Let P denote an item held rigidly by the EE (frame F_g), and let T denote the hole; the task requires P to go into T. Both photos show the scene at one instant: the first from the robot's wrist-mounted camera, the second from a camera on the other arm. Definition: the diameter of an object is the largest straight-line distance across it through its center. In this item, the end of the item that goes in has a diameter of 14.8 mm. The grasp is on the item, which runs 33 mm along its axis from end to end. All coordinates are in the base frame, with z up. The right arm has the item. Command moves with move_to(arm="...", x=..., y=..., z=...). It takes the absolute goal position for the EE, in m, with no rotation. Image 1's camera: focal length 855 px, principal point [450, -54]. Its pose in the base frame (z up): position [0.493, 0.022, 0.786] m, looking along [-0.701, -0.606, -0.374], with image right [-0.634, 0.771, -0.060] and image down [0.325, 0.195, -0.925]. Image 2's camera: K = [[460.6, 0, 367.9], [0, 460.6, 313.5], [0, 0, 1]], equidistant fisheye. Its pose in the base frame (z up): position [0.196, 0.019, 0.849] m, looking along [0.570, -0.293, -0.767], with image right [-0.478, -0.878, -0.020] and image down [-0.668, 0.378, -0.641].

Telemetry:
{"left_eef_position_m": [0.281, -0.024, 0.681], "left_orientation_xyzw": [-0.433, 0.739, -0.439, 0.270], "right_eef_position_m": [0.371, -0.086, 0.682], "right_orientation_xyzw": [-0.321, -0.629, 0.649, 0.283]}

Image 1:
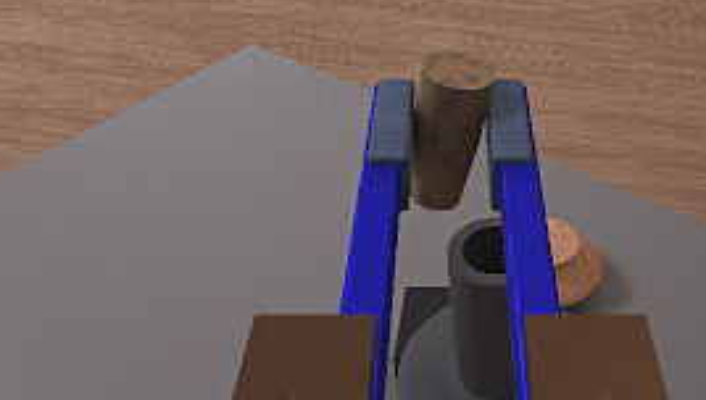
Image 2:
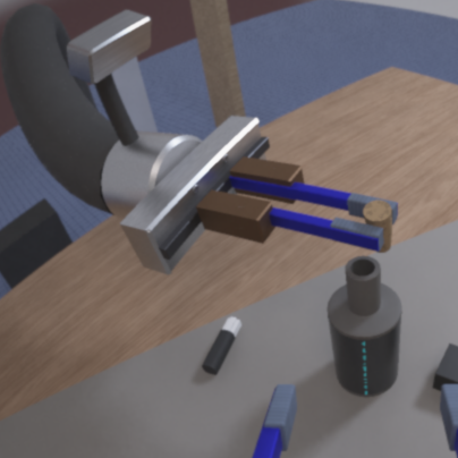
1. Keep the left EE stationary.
move_to(arm="left", x=0.281, y=-0.024, z=0.681)
